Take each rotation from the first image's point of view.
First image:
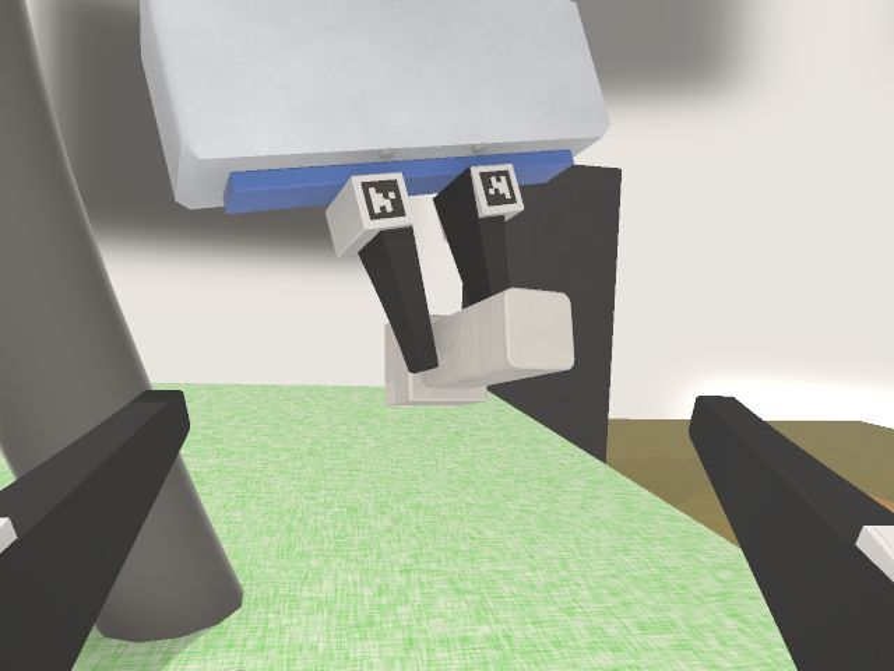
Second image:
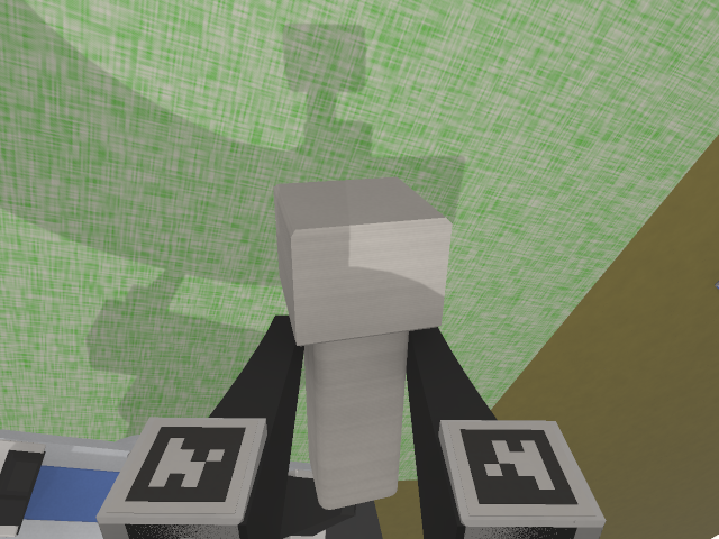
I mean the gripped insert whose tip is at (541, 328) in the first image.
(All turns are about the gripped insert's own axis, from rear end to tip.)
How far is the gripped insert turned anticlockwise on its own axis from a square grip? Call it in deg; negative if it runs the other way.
-15
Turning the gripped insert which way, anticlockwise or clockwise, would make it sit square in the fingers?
Anticlockwise
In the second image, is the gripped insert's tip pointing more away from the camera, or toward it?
Away
